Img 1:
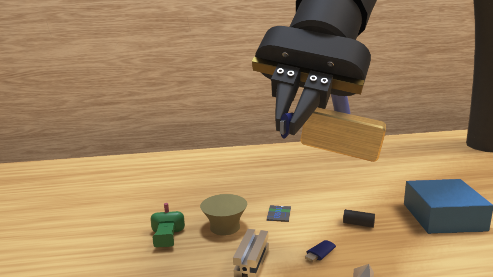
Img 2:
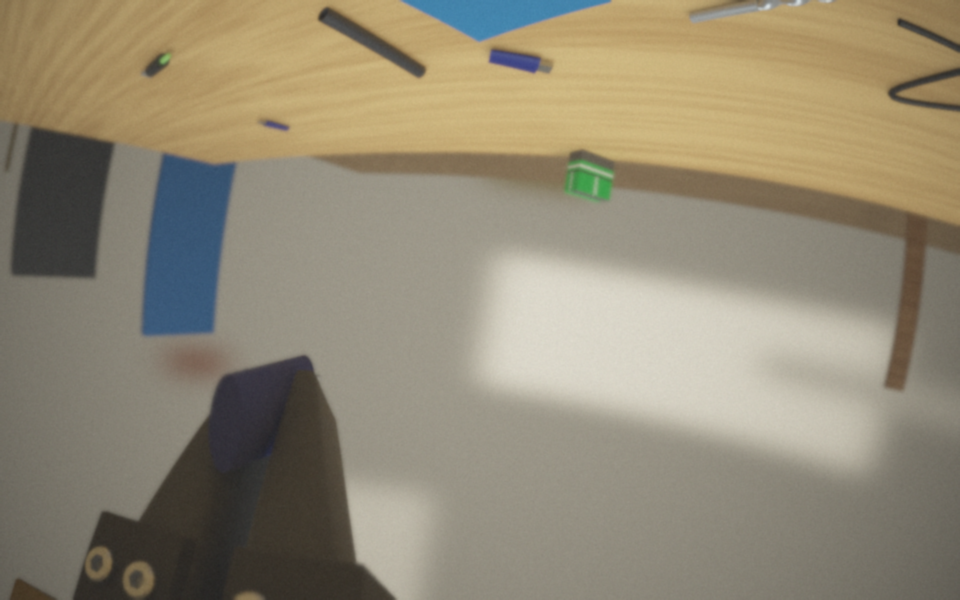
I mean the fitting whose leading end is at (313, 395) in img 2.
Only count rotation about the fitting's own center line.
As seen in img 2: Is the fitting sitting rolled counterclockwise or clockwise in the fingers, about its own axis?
Clockwise
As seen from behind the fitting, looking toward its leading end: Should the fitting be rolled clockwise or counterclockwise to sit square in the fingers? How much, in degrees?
Counterclockwise, 11°
